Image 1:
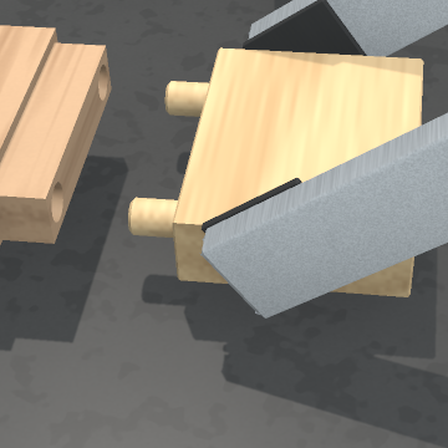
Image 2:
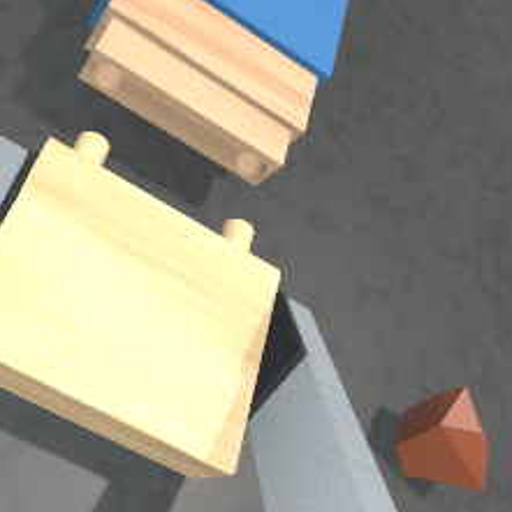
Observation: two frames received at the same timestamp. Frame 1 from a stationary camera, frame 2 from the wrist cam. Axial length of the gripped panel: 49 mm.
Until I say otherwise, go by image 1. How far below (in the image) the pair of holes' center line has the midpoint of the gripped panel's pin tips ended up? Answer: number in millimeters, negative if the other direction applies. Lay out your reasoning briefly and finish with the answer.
Leading end at (150, 153), pair of holes at (81, 138)
Gap along the axis ≈ 11.4 mm
Pushed straight in, it lands at (90, 149)
Its miss has a component of 10.4 px down in the image
Scale that way ≈ 5.5 px/mm
Offset = 10.4 / 5.5 = 1.9 mm
Answer: 1.9
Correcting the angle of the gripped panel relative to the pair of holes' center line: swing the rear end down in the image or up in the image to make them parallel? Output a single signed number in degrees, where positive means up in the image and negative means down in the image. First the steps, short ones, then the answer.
Leading end at (150, 153)
30 mm back along its center line: (311, 163)
If it were straight, that would be at (311, 163)
The difference has a component of 0.0 px down in the image
At about 5.51 px/mm, that's 0.0 / 5.51 = 0.0 mm
Its rear end leans asin(0.0 / 30) = 0° that way
Answer: 0
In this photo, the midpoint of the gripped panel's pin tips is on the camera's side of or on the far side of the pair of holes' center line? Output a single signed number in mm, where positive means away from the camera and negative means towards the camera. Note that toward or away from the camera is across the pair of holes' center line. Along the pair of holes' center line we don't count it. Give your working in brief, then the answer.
Image 1: leading end at (150, 153), pair of holes at (81, 138)
Image 2: leading end at (169, 185), pair of holes at (180, 121)
Let g be the gap along the axis, d the offset away from image 1's camera, and s the offset downward in image 1
s ≈ 1.9 mm
In image 1 it looks 12.8 mm out along the axis: 0.97 g + 0.26 d = 12.8
In image 2 it looks 2.7 mm across the axis (right is positive): 0.6 d - 0.8 s = 2.7
Solving: g = 11.3 mm, d = 7.0 mm
Answer: 7.0
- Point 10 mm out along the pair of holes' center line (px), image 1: (136, 142)
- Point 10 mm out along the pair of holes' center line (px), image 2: (166, 156)
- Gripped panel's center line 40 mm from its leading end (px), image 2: (100, 362)
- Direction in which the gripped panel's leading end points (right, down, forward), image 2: [0.31, -0.76, 0.57]
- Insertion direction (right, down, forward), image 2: [0.31, -0.76, 0.57]
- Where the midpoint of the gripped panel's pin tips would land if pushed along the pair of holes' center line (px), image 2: (184, 145)
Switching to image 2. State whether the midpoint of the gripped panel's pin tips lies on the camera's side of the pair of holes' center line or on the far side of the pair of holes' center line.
Far side
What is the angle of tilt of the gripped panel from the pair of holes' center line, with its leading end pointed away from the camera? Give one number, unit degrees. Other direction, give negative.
0
